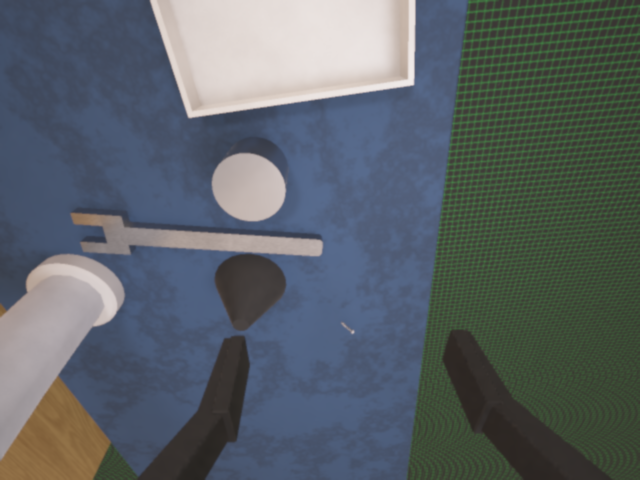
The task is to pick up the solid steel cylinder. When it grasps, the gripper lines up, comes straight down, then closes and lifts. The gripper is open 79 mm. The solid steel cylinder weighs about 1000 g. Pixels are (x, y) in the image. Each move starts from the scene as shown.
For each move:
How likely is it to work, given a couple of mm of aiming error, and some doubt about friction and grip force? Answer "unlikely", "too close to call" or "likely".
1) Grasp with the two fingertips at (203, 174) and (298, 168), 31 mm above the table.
likely
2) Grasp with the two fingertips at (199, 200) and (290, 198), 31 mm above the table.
too close to call
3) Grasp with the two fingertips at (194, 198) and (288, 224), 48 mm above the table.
unlikely
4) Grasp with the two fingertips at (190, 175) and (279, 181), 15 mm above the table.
unlikely
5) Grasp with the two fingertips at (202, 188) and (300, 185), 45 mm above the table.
likely
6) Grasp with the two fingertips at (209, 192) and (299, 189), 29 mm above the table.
likely
